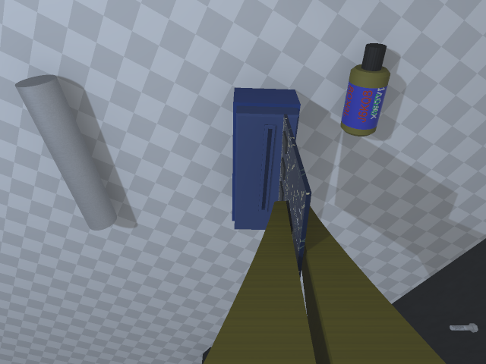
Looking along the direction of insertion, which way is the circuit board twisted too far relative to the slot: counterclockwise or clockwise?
counterclockwise
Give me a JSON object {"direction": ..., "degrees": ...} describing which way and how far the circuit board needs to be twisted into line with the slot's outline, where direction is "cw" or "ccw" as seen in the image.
{"direction": "cw", "degrees": 2}
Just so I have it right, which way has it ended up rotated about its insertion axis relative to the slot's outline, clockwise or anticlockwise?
Anticlockwise
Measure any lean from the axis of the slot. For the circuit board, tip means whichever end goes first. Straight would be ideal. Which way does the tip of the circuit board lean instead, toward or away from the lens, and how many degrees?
Away from the lens, 4°
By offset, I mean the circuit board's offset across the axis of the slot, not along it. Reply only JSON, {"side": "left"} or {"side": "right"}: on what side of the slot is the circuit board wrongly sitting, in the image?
{"side": "right"}
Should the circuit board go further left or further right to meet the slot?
left
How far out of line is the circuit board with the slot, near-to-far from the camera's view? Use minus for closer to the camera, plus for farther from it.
-10.7 mm
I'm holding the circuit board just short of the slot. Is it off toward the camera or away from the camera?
It's off toward the camera.
